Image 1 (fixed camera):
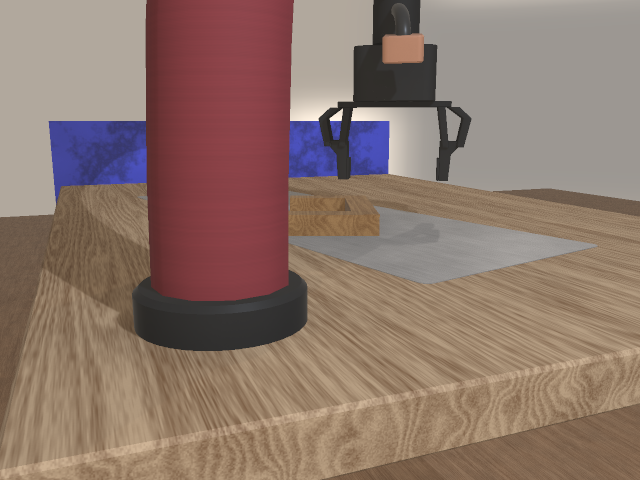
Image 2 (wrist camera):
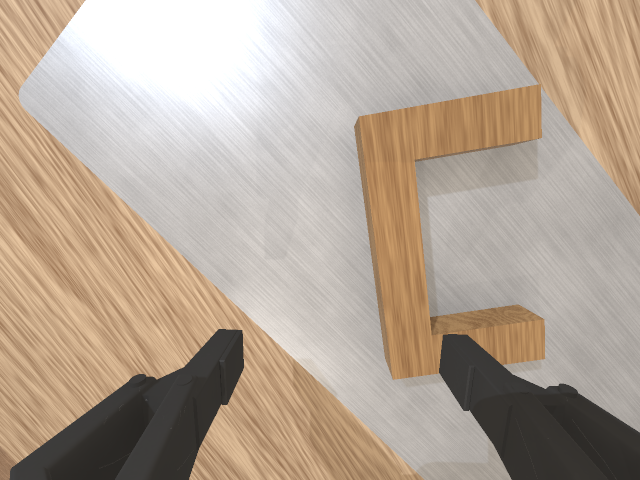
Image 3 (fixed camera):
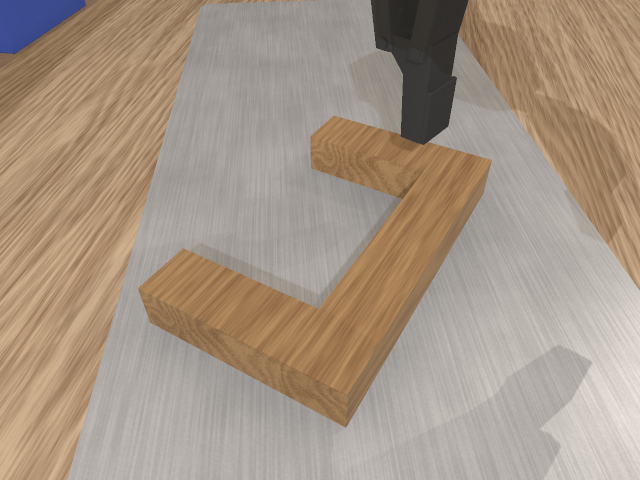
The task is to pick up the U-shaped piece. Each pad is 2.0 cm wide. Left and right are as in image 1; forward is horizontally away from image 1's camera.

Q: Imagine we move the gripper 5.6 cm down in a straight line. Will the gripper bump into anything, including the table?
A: Yes.
